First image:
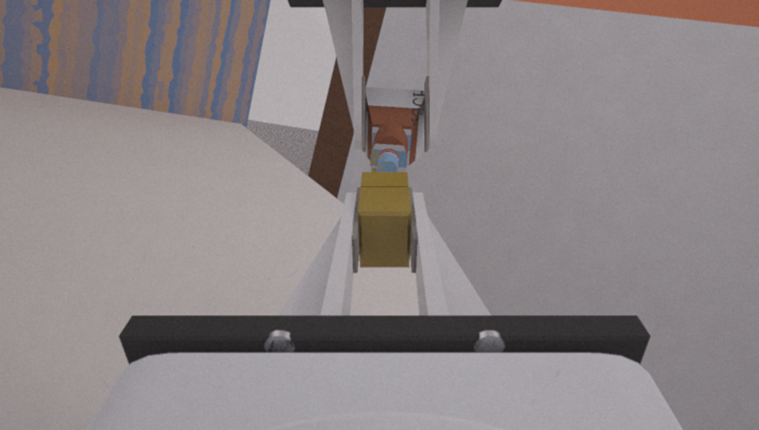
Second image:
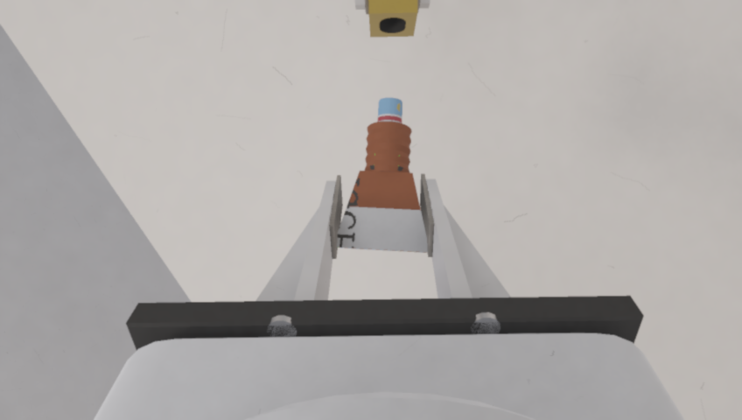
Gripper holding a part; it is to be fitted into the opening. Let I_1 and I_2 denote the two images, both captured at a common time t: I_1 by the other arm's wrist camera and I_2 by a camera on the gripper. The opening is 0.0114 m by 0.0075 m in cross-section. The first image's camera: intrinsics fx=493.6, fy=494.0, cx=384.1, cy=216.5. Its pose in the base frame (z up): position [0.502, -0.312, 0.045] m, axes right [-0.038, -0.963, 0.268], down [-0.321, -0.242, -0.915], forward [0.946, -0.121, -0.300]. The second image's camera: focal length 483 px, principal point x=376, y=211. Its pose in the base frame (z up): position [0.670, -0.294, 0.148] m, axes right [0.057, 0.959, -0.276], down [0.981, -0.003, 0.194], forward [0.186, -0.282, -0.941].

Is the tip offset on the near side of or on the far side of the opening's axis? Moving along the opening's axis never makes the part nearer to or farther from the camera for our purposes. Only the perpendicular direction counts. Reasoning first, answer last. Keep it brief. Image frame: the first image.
The first image: tip at x=387, y=173, opening at x=384, y=198
The second image: tip at x=390, y=103, opening at x=392, y=25
Let g be the gap along the axis, d the offset away from the first image's camera, and s the offset to the right in the first image
s ≈ 0.8 mm
In the first image it looks 8.3 mm out along the axis: 0.47 g - 0.88 d + 0.01 s = 8.3
In the second image it looks 21.1 mm out along the axis: 0.93 g + 0.37 d - 0.01 s = 21.1
Solving: g = 21.8 mm, d = 2.2 mm
Answer: far side

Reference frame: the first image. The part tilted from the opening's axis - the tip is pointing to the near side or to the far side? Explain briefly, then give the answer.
Tip at x=387, y=173
30 mm back along its center line: x=392, y=135
If it were straight, that would be at x=386, y=141
The difference has a component of 5.4 px to the near side
At about 2.43 px/mm, that's 5.4 / 2.43 = 2.2 mm
Its back end leans asin(2.2 / 30) = 4° that way, so its tip points to the far side
Answer: far side

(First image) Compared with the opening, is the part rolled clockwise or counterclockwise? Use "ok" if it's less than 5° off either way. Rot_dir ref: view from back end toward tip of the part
ok

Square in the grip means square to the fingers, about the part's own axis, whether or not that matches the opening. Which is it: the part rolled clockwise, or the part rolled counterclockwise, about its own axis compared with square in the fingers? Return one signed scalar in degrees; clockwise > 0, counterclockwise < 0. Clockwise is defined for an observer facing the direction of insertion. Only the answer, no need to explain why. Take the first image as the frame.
-2

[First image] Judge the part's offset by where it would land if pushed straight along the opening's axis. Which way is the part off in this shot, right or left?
It's off to the right.

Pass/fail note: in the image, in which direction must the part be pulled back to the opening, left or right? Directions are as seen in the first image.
Left
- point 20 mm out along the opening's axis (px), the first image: x=384, y=169
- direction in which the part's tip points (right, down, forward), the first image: [-0.07, 0.56, -0.82]
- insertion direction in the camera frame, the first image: [0.00, 0.50, -0.86]
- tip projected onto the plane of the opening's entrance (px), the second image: x=389, y=28
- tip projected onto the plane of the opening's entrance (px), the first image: x=387, y=204
